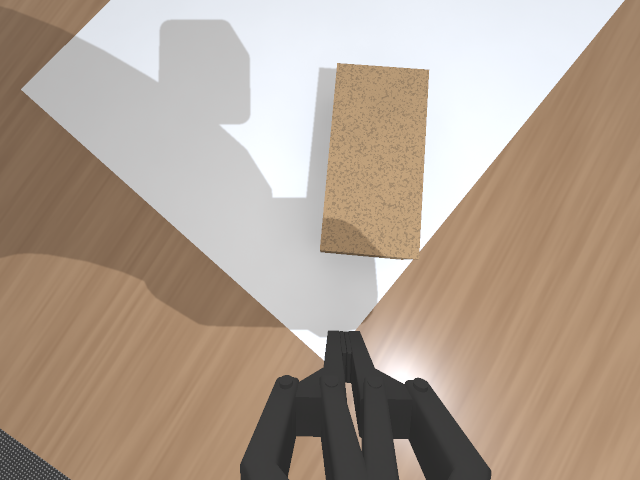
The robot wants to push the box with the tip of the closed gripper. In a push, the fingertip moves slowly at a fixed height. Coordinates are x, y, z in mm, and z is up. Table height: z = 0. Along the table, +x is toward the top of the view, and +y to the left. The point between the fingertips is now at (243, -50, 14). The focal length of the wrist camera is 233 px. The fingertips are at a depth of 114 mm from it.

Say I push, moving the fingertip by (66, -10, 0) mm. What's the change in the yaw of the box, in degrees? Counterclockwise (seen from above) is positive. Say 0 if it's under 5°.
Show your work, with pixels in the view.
The push goes from (343, 344) to (362, 211).
In the view, it goes mostly up.
The center of mass is at (371, 167).
The push's line passes through the center of mass.
Pushing up, through the center of mass, slides it with almost no turn.
Answer: 0
